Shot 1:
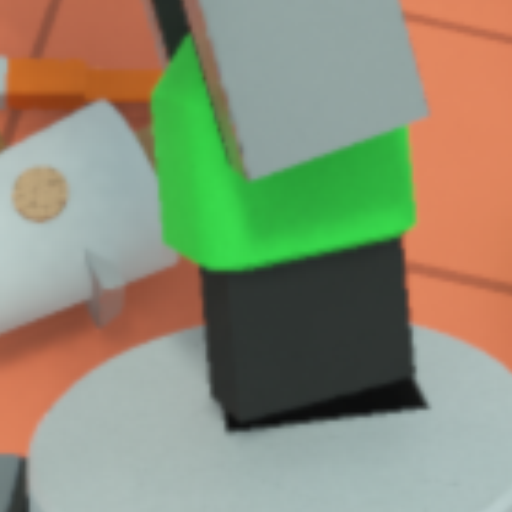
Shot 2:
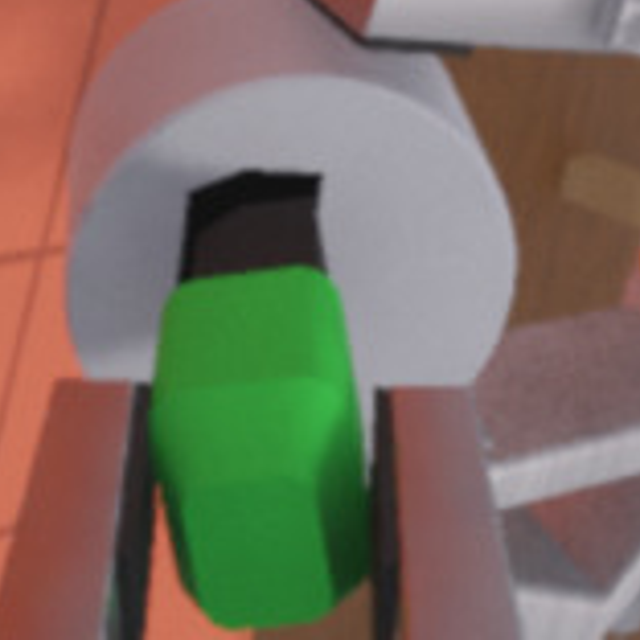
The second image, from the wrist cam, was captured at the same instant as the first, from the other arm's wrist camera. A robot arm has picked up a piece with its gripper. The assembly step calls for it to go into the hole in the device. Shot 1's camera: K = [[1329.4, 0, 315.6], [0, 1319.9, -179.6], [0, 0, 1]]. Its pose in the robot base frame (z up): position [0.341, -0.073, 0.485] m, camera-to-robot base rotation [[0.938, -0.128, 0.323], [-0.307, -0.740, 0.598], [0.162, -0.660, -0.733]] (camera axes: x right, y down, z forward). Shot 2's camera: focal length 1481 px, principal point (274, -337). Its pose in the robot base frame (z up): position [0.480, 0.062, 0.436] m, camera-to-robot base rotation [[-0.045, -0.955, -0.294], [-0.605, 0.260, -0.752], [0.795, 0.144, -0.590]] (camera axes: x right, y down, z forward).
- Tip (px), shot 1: (302, 380)
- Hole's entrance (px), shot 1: (317, 386)
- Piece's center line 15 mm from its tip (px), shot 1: (288, 223)
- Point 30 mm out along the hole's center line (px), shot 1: (304, 88)
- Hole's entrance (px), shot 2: (246, 252)
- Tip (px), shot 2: (267, 279)
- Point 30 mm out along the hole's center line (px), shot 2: (279, 468)
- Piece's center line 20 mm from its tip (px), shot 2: (262, 421)
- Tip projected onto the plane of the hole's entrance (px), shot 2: (265, 268)
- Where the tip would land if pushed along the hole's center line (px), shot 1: (303, 399)
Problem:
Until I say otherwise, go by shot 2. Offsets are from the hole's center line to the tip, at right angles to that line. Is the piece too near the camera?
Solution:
No
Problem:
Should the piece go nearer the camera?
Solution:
Yes
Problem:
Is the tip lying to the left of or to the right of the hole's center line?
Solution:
Right
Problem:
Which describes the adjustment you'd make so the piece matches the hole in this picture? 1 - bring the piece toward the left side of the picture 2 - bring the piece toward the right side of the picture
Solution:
1
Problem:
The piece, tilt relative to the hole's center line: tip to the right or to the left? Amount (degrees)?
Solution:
Right, 7 degrees
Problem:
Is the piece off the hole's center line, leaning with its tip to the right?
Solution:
Yes
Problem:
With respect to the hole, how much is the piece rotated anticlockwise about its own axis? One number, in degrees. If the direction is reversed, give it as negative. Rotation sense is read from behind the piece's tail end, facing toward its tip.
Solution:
17
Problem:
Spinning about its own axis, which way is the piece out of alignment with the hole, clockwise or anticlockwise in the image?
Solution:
It's out anticlockwise.
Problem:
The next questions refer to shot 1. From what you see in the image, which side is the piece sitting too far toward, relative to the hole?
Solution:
The left
